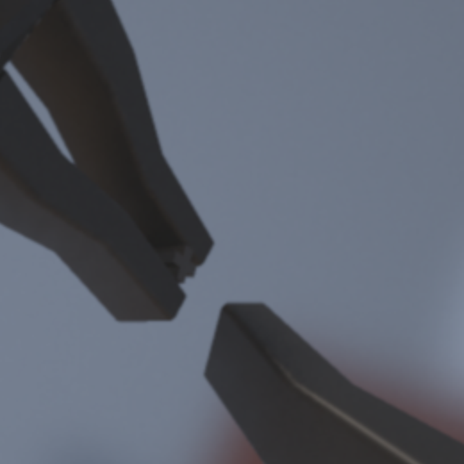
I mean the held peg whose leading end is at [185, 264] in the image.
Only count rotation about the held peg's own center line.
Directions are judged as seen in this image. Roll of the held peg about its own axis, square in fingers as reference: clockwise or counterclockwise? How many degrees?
17.5 deg counterclockwise
